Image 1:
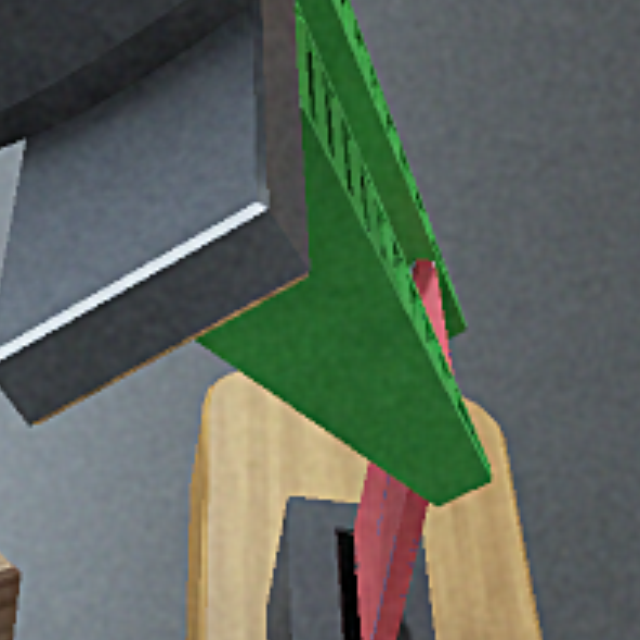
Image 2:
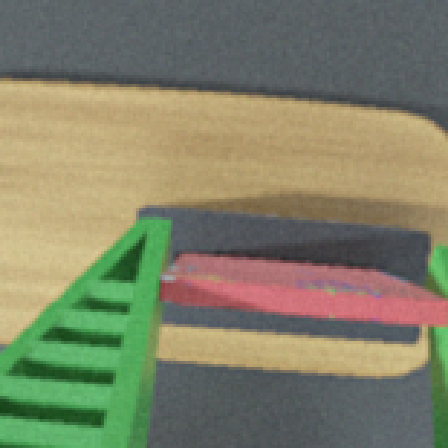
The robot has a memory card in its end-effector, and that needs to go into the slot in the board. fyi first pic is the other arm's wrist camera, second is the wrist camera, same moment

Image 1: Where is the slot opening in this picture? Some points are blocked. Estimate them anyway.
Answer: x=361, y=604

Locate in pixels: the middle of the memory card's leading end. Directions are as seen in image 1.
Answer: x=368, y=604

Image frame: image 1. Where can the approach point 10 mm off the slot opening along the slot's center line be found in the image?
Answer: x=379, y=520

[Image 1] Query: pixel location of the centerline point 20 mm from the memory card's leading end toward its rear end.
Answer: x=408, y=432

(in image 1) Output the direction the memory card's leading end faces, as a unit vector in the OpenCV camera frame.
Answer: [-0.10, 0.83, 0.55]

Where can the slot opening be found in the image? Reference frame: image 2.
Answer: x=280, y=276

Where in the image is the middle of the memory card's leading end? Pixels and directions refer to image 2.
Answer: x=282, y=271

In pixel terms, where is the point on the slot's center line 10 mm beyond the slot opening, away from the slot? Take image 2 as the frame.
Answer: x=286, y=285

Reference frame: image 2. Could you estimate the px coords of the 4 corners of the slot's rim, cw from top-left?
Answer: x=176, y=252, x=386, y=271, x=383, y=300, x=173, y=282

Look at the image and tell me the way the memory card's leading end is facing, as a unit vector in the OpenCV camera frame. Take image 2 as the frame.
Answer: [0.00, -0.09, 1.00]

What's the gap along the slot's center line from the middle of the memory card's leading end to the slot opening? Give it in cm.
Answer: 0.02 cm

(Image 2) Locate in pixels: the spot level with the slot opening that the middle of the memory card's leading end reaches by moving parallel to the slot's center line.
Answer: x=282, y=271

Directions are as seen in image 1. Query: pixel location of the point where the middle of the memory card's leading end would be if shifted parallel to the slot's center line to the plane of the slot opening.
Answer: x=368, y=605

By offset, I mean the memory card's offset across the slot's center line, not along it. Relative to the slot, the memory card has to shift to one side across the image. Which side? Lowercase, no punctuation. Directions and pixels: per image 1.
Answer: left

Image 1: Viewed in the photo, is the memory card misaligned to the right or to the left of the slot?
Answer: Right

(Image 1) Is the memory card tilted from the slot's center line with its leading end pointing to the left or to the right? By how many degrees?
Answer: 0 degrees

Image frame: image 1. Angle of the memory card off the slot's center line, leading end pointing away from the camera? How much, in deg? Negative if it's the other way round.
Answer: 0

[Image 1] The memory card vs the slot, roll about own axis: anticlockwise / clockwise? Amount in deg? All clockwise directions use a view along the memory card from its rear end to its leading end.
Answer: 0 degrees
